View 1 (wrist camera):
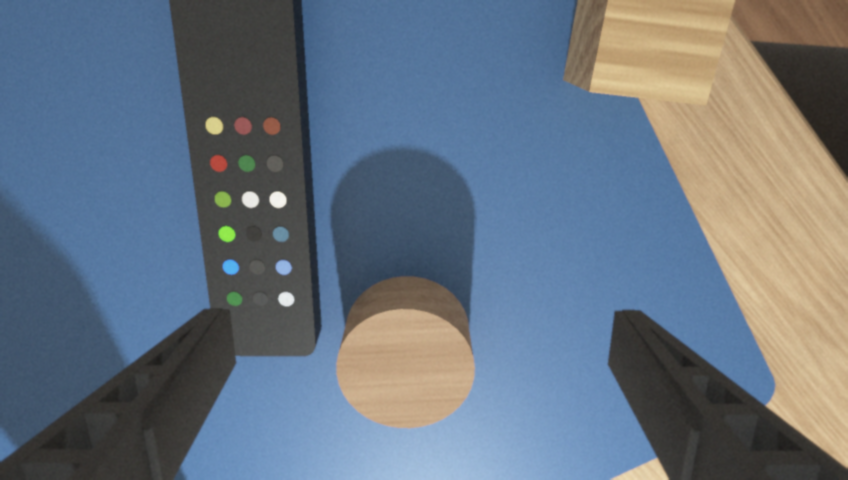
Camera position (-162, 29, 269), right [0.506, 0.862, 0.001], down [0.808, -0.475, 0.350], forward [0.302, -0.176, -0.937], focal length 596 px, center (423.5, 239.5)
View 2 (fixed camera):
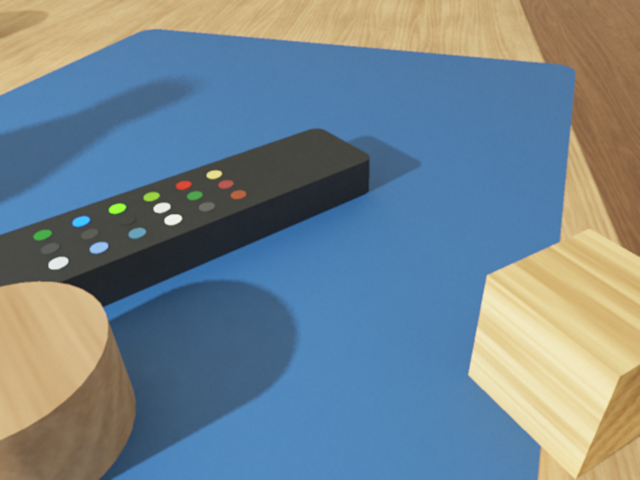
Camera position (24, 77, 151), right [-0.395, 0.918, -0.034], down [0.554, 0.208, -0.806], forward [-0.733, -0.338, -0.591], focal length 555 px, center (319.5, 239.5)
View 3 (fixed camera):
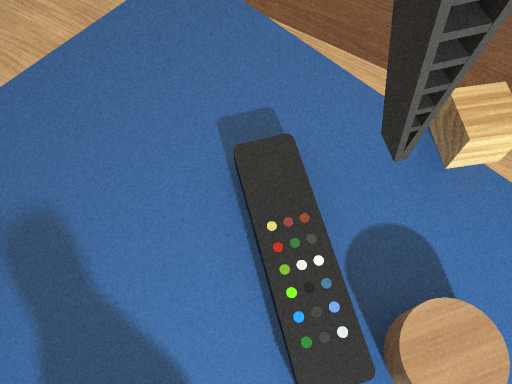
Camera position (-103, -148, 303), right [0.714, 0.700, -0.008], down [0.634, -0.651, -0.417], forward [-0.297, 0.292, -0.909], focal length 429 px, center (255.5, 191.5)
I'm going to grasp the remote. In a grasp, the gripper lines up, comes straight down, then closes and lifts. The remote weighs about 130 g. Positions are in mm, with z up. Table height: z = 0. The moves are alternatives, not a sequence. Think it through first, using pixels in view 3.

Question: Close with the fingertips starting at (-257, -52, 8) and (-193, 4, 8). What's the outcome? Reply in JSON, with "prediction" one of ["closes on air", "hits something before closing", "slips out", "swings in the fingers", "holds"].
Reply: Open fingertips: (205, 145) and (312, 150)
Their height above the table: 8 mm
Way in: clear.
The fingers overlap it by 11 mm from their tips.
They meet a corner or a slope.
That's too steep for friction to hold.
Answer: {"prediction": "slips out"}

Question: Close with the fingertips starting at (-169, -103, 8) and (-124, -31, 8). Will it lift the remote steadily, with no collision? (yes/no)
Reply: Open fingertips: (236, 266) and (351, 239)
Their height above the table: 8 mm
Way in: clear.
The fingers overlap it by 12 mm from their tips.
Width at the pads: 47 mm
Once gripped, the pads press on it head-on.
Weight: about 130 g
Center of mass: (295, 252), 1 mm horizontally from the middle of where it's gripped
The pads can hold that.
Answer: yes

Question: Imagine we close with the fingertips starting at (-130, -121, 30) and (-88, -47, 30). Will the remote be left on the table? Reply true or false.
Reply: Open fingertips: (258, 320) and (387, 283)
Their height above the table: 30 mm
Way in: clear.
Between the pads: nothing. They close 10 mm short of it.
Answer: true
